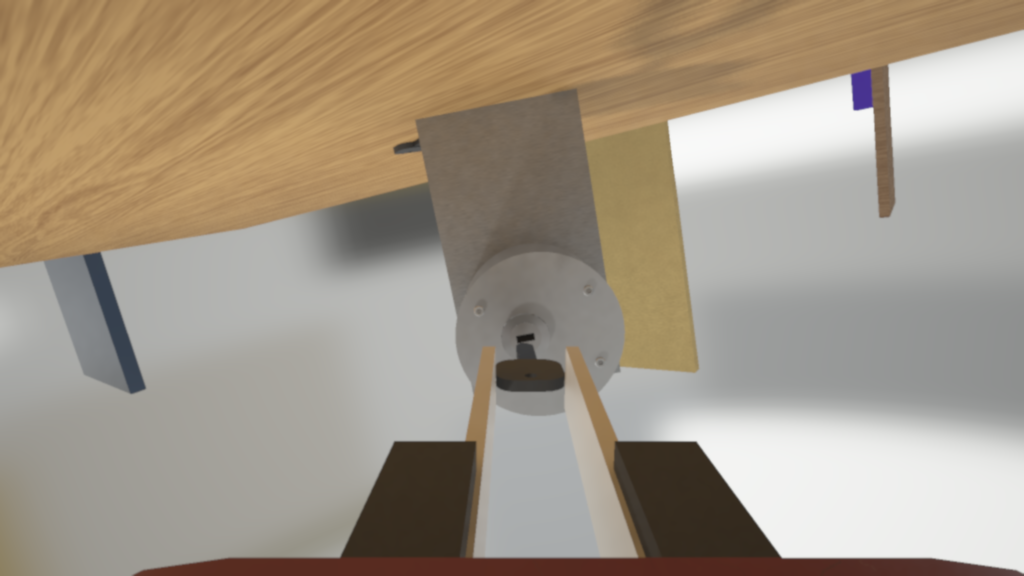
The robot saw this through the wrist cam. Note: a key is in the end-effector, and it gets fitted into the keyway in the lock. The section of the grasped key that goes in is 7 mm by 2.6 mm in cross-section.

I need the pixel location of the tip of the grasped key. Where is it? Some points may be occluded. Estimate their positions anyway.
(523, 346)
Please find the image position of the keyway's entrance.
(525, 338)
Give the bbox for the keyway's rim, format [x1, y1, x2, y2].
[515, 332, 535, 343]
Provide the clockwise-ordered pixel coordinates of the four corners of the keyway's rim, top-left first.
(515, 336), (534, 332), (535, 340), (517, 343)
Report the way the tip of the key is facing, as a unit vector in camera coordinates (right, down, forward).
[-0.03, -0.15, 0.99]
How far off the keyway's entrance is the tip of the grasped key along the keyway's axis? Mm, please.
11.0 mm
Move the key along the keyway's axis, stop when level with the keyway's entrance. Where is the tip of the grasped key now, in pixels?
(522, 338)
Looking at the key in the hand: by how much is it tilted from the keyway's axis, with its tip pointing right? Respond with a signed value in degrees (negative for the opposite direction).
-1
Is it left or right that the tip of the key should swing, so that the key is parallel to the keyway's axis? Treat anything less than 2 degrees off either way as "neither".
neither
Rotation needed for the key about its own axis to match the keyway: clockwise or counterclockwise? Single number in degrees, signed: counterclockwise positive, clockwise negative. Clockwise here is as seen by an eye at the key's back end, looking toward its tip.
11
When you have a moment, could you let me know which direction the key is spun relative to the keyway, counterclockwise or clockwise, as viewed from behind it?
Clockwise
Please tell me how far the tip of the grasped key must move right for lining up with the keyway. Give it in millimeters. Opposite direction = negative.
1.4
